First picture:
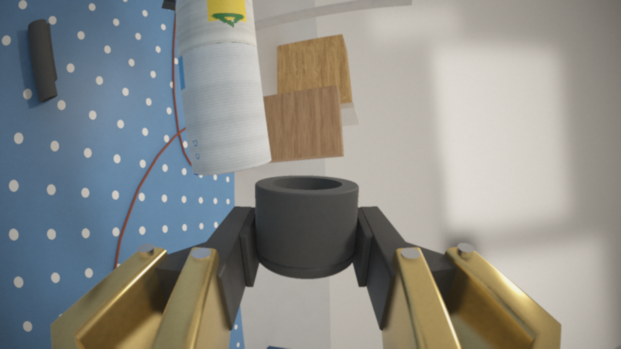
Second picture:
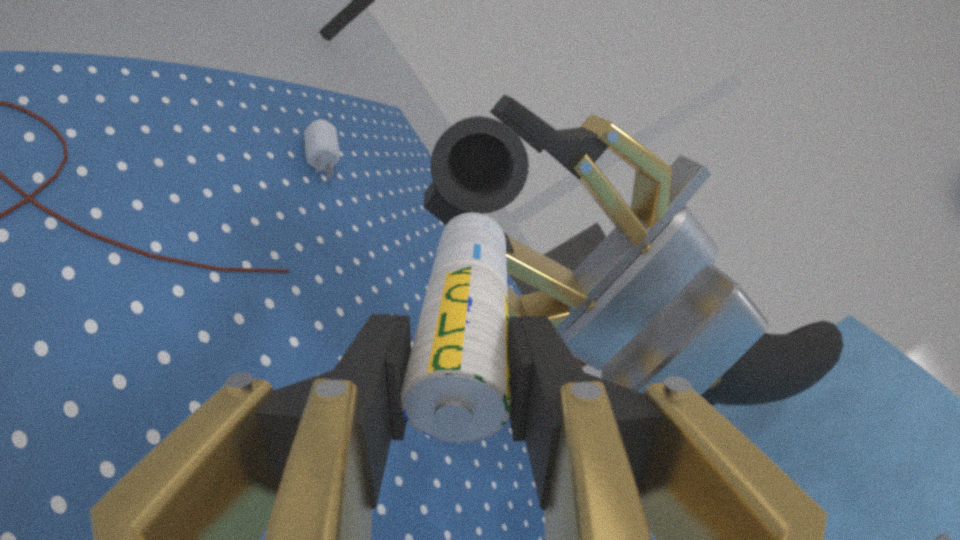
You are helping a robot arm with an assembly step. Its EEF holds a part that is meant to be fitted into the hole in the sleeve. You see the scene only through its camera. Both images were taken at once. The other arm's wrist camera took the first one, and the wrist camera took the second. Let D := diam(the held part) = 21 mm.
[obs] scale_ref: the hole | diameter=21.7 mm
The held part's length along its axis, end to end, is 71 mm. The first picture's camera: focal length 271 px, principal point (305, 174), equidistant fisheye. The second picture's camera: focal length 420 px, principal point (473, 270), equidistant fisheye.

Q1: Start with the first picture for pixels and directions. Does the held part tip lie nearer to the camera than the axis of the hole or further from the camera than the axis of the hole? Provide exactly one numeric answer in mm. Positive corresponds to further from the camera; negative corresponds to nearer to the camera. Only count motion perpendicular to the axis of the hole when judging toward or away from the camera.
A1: -10.8
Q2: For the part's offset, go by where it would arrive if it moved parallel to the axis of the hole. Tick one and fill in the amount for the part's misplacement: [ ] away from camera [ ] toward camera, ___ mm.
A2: Toward camera, 10.8 mm
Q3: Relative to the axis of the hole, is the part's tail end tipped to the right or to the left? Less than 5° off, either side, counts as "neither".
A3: Left
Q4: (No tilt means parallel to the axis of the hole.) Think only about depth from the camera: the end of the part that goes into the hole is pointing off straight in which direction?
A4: Away from the camera
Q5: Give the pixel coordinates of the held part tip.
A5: (232, 167)
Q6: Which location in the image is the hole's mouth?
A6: (307, 182)
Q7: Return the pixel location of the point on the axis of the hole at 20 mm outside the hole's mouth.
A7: (308, 117)
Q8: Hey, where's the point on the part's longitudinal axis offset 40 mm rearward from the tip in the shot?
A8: (214, 21)
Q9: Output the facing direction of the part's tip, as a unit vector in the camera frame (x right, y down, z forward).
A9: [0.12, 0.97, 0.20]
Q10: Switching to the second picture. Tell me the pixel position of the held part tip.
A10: (473, 242)
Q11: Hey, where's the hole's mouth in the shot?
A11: (479, 166)
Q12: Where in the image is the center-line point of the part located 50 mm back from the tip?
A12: (461, 342)
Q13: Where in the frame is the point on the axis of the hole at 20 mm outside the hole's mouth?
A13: (480, 176)
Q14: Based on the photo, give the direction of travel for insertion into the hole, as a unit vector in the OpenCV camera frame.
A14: [0.00, -0.38, 0.93]
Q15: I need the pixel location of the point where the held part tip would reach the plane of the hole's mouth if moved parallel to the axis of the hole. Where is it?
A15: (473, 236)
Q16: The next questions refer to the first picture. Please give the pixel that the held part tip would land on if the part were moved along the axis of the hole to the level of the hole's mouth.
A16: (232, 189)
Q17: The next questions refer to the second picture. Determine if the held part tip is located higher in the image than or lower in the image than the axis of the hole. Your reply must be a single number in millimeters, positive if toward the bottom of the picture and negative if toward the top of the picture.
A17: 23.8
